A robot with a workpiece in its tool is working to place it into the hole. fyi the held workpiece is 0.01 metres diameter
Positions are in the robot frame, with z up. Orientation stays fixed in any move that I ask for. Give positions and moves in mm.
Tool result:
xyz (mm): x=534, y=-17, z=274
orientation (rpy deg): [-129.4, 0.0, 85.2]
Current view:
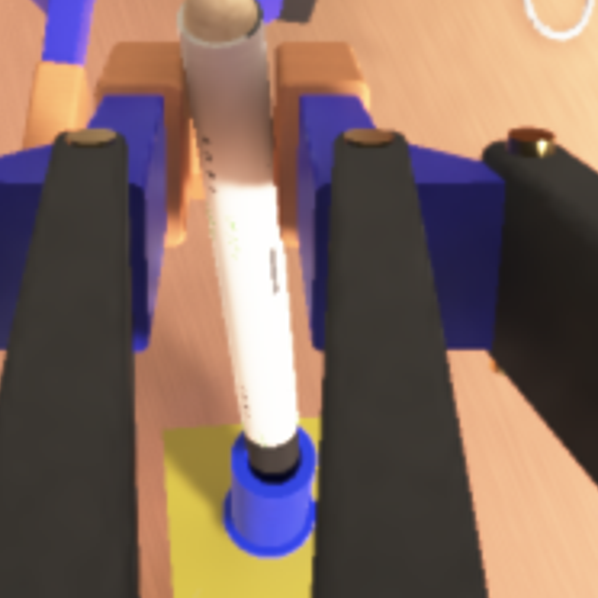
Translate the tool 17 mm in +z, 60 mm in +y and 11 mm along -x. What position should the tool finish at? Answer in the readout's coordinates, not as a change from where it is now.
x=523, y=43, z=291
